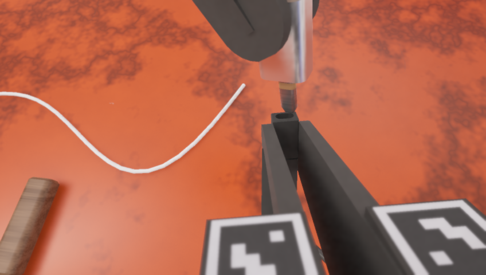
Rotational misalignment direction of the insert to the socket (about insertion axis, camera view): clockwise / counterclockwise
clockwise
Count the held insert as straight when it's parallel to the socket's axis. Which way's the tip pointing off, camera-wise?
Away from the camera.
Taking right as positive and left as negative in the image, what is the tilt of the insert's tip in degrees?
4°
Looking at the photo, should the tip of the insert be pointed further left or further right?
It should be pointed further left.
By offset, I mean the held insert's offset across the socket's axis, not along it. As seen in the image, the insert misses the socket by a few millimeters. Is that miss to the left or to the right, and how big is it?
To the right, 2 mm
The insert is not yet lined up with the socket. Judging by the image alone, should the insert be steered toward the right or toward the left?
Toward the left
